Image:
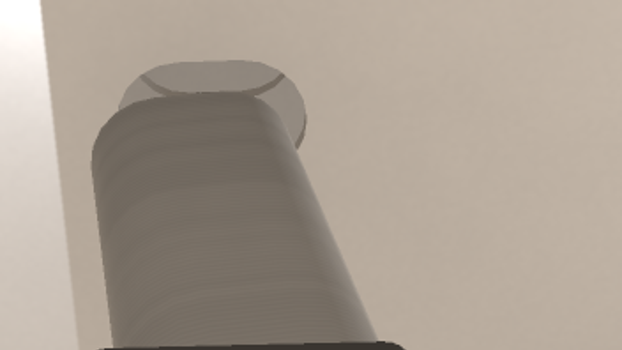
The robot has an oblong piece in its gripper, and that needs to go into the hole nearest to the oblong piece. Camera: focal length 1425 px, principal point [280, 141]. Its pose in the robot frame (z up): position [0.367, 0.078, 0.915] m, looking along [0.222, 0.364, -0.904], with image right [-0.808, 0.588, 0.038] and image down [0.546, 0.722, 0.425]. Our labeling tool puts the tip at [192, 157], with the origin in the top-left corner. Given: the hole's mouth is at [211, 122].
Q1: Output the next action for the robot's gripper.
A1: Tilt the oblong piece's back end 8° to the left, pivoting on its tip. Shift the oblong piece 0.2 cm to the right and 0.1 cm further from the camera. Then guide it straight in.
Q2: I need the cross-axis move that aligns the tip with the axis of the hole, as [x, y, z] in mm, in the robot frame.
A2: [-0.6, 1.7, 0.0]
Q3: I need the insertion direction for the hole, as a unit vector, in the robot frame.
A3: [0.00, 0.00, -1.00]
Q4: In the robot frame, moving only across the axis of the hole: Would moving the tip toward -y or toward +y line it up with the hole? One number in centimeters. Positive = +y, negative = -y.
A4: 0.2
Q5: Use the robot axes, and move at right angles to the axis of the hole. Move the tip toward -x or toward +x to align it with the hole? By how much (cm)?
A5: -x, 0.1 cm
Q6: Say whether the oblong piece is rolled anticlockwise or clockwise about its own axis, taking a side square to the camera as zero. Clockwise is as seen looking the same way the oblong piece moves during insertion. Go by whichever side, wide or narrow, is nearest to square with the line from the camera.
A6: Clockwise
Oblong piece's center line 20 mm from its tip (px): [227, 287]
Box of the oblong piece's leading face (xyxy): [91, 91, 289, 221]
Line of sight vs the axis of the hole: 24°
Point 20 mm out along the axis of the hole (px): [210, 238]
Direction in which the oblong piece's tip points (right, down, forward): [-0.17, -0.41, 0.89]
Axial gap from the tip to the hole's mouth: 0.9 cm
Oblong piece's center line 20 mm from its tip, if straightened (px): [186, 291]
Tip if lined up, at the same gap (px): [211, 169]
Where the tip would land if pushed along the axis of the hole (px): [193, 110]
